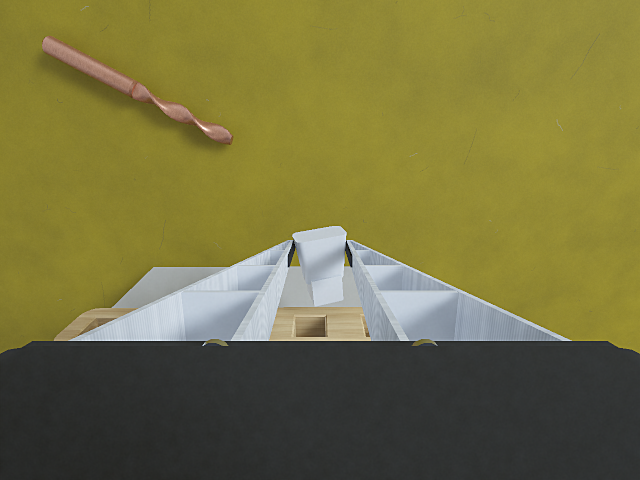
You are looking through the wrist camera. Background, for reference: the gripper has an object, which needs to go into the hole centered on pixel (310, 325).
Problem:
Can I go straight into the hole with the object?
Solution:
Not yet. Tilt the object's tail end 5.0 deg to the right, pivoting on its tip. Turn it 14.5 deg clockwise, as seen from its tail end. Shift the object 9.0 mm to the left and 11.9 mm nearer to the camera. Then push it straight in.
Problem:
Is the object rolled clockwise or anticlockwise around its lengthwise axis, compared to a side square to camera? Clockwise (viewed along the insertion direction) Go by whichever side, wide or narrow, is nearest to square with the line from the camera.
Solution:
Anticlockwise
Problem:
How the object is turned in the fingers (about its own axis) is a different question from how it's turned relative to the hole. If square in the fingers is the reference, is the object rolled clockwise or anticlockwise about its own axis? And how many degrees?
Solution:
14.9 deg anticlockwise
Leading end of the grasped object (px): (325, 296)
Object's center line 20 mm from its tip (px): (322, 266)
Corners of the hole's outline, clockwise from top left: (295, 315), (325, 315), (325, 335), (293, 335)
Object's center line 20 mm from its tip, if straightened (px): (325, 266)
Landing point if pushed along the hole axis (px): (325, 312)
